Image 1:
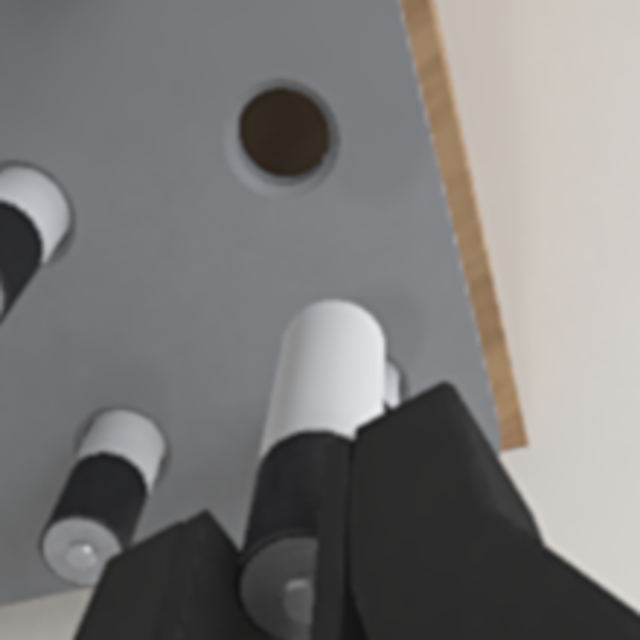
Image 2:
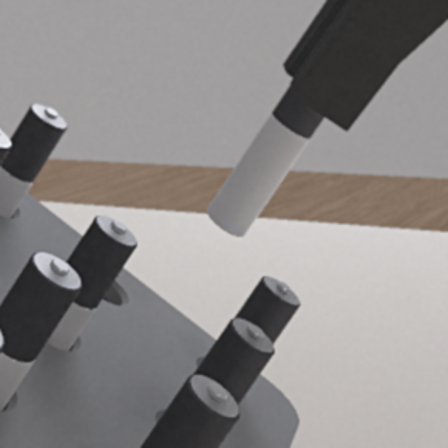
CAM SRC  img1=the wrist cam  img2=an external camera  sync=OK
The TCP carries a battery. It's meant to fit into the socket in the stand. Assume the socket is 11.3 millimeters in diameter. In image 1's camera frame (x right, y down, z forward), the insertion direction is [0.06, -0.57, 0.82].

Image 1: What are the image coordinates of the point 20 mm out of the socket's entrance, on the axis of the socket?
[265, 192]
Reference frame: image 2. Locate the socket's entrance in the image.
[104, 286]
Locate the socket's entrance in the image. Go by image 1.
[281, 140]
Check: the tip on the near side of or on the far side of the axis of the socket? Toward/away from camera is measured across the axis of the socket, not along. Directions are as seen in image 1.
far side
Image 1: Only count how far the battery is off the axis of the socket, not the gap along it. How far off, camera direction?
11 mm too far from the camera.
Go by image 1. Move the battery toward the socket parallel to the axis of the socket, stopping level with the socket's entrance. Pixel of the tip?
[345, 252]
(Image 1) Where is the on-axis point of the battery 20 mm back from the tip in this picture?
[323, 438]
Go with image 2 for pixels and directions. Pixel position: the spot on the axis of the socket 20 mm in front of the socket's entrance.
[149, 218]
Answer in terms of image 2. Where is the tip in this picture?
[224, 224]
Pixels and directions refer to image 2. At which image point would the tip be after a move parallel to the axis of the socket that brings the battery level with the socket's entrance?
[158, 321]
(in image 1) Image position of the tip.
[333, 347]
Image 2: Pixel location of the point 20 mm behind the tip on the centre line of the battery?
[271, 154]
